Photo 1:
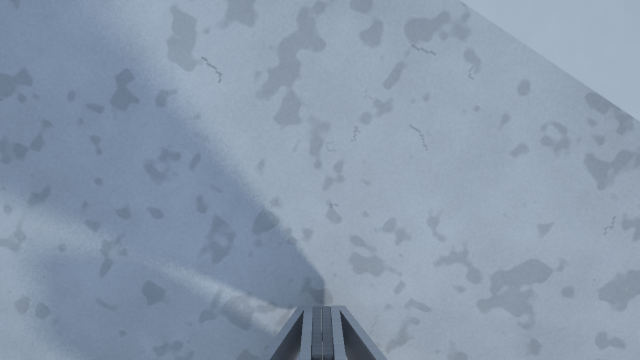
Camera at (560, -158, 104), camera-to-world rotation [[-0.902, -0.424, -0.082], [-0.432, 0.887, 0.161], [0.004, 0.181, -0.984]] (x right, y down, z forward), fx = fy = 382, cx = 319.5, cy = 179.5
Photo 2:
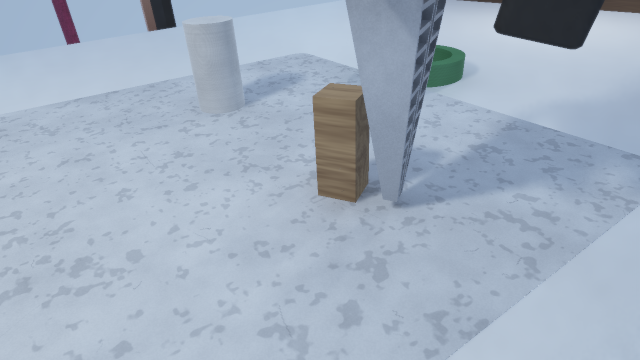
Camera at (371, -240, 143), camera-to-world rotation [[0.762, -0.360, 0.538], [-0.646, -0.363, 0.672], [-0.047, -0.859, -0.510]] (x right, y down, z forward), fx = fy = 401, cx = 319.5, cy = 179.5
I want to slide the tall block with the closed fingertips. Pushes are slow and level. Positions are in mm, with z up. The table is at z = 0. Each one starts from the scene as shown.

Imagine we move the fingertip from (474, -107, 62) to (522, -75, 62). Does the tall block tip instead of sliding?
Yes

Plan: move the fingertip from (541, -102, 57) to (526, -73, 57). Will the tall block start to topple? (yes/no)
yes
